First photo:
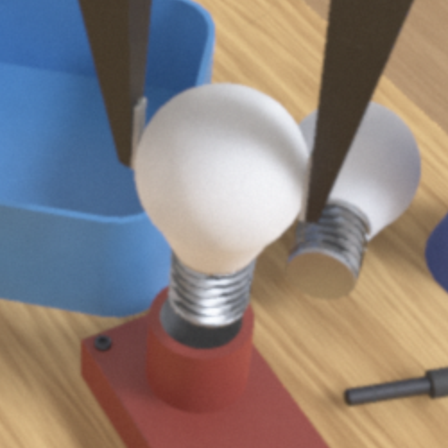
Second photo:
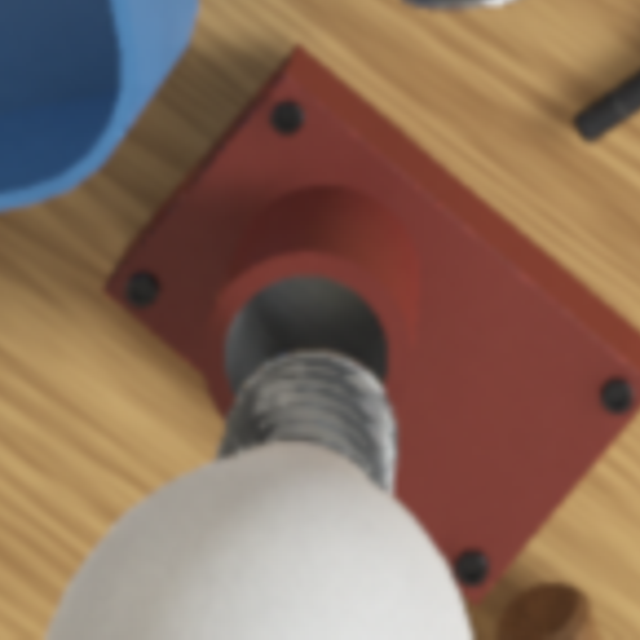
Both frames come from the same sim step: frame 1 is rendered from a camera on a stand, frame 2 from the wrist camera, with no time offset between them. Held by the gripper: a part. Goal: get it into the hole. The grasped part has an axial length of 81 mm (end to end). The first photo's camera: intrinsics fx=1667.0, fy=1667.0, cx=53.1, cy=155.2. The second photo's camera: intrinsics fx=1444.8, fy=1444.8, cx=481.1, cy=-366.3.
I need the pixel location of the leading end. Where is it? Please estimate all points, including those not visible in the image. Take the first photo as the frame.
(208, 297)
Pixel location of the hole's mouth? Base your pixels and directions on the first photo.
(201, 317)
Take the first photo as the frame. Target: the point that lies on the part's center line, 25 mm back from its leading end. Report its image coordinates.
(214, 243)
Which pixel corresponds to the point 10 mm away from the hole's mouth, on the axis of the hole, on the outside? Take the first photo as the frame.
(203, 296)
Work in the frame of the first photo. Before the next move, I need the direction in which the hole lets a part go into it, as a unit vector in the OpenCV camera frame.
[0.00, 0.71, 0.71]
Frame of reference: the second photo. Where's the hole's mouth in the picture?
(307, 357)
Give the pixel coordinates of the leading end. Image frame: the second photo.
(312, 430)
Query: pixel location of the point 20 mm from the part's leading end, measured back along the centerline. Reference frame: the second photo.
(296, 511)
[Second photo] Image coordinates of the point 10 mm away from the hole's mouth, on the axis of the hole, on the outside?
(299, 389)
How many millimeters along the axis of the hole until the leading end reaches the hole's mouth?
15.0 mm
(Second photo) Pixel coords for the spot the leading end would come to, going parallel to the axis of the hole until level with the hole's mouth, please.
(323, 379)
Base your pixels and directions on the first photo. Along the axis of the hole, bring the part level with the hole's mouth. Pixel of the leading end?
(205, 327)
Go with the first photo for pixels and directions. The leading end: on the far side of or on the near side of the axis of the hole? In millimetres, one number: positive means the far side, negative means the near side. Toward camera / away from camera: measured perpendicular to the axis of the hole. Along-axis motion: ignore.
-4.1
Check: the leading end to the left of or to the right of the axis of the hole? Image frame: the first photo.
right
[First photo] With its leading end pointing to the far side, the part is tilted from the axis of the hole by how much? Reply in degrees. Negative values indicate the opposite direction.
0.1
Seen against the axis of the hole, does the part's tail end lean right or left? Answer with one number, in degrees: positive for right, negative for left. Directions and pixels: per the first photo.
0.3
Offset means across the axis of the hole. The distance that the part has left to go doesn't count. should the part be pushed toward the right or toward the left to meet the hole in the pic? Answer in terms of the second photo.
toward the left
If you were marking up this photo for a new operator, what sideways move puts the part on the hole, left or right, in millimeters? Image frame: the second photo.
Left, 3.4 mm
